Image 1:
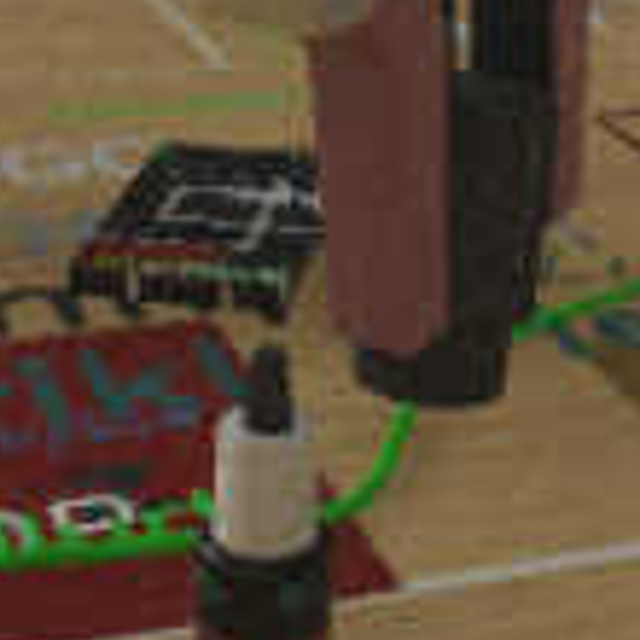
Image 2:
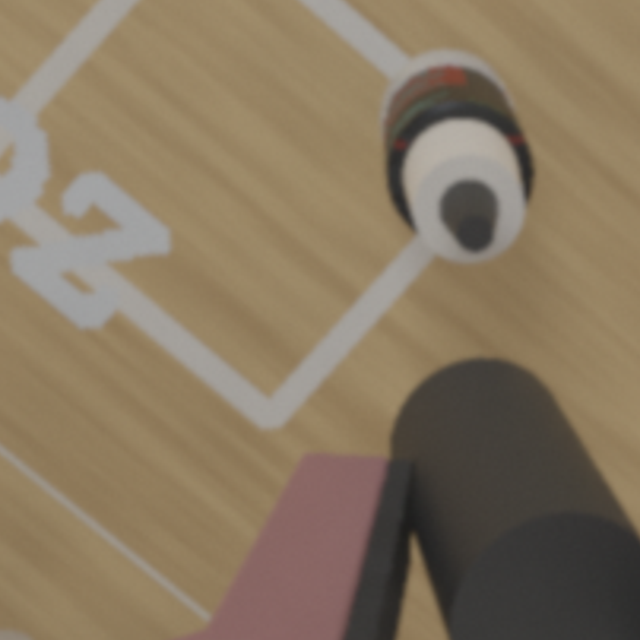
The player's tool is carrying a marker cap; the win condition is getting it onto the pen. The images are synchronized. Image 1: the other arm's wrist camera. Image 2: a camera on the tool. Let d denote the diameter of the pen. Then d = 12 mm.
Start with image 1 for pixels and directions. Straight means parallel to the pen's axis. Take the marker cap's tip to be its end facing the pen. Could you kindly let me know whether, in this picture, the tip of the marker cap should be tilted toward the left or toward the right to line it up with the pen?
The tip should be tilted toward the right.
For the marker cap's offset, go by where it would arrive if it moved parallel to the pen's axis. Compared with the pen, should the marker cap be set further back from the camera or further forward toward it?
Further back
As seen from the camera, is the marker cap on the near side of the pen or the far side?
near
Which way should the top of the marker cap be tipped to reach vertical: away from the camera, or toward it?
toward
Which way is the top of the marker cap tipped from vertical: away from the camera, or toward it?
away
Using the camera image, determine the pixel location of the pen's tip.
(270, 350)
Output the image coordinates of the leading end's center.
(427, 382)
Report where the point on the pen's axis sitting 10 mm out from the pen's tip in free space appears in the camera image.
(272, 267)
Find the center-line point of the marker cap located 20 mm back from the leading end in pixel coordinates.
(451, 201)
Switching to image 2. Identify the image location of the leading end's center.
(477, 442)
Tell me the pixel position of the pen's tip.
(475, 233)
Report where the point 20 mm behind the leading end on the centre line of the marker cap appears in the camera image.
(523, 542)
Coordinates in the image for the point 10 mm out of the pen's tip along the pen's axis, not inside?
(482, 265)
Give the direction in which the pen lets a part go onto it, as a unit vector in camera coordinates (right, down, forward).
[-0.06, -0.09, 0.99]
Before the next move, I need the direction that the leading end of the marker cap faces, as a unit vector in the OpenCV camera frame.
[-0.18, -0.11, 0.98]
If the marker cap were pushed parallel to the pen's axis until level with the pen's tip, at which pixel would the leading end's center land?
(476, 437)
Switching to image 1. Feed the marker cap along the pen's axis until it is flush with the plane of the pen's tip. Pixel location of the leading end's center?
(427, 391)
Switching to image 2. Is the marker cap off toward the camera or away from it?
away
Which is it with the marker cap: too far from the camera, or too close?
Too far from the camera, 19.0 mm.
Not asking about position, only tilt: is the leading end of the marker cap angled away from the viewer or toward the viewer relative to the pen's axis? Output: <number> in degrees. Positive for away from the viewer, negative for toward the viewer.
-2
